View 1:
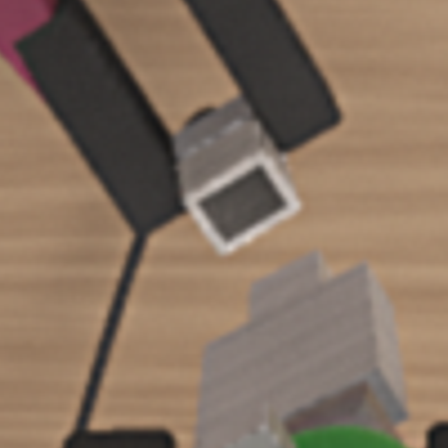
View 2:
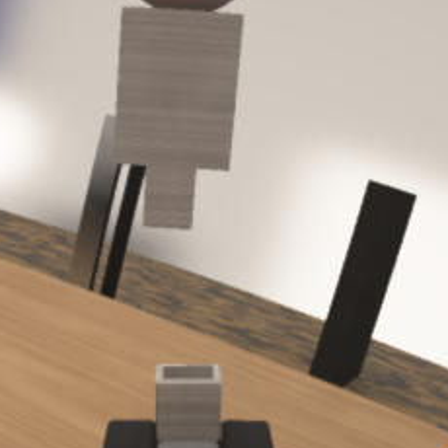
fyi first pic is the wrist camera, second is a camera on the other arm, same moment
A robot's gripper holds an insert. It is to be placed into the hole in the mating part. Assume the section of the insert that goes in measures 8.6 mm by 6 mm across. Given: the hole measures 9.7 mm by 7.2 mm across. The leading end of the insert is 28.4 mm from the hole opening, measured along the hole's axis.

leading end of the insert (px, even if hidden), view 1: (297, 286)
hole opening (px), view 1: (242, 204)
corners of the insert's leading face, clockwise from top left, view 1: (252, 282), (316, 248), (341, 290), (277, 323)
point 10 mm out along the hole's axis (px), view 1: (250, 236)
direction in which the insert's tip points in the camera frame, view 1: [-0.03, -0.46, 0.89]
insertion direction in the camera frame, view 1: [-0.15, -0.52, 0.84]
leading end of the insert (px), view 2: (167, 223)
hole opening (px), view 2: (188, 372)
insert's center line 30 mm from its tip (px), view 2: (179, 56)
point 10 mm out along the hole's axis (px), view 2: (188, 321)
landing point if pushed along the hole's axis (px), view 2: (168, 372)
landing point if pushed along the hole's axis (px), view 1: (268, 188)

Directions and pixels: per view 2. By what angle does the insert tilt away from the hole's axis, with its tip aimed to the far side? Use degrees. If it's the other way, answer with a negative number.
7

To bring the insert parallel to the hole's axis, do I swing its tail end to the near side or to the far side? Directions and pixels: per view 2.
far side

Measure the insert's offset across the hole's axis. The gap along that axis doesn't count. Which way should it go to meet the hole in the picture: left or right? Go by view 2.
Right

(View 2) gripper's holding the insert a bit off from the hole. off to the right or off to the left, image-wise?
to the left

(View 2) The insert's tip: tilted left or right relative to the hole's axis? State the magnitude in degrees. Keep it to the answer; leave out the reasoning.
left, 4°

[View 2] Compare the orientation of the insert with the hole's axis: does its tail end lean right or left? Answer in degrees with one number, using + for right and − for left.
4
